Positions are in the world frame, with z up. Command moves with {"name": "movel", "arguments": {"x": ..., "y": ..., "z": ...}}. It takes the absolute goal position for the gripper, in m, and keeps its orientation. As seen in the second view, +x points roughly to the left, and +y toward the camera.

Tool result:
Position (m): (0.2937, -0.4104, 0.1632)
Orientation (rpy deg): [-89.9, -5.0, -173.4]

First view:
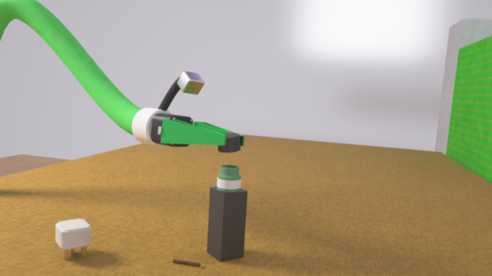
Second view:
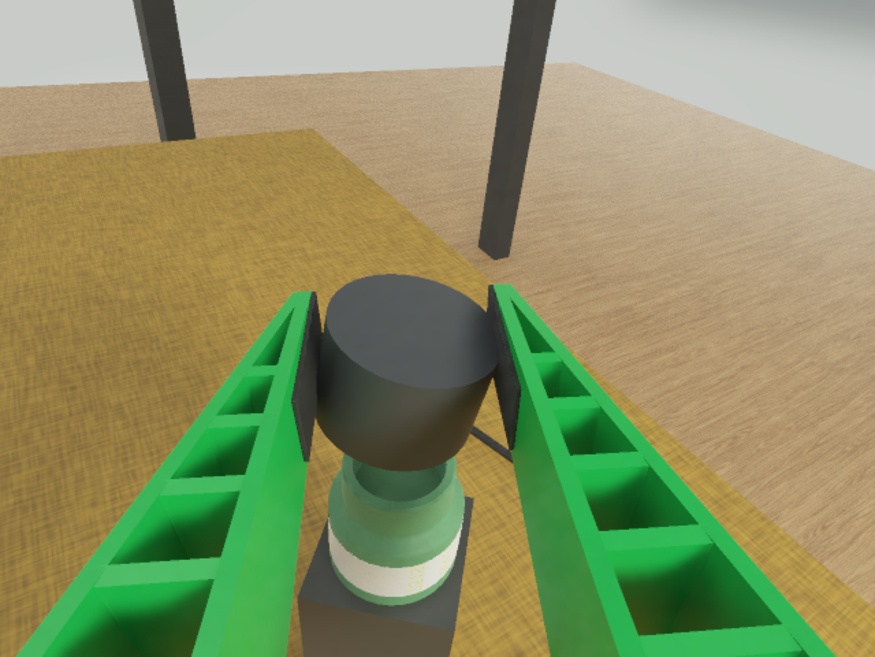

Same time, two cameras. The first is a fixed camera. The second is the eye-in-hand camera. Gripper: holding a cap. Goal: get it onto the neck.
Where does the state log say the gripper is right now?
(0.2937, -0.4104, 0.1632)

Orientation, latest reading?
[-89.9, -5.0, -173.4]
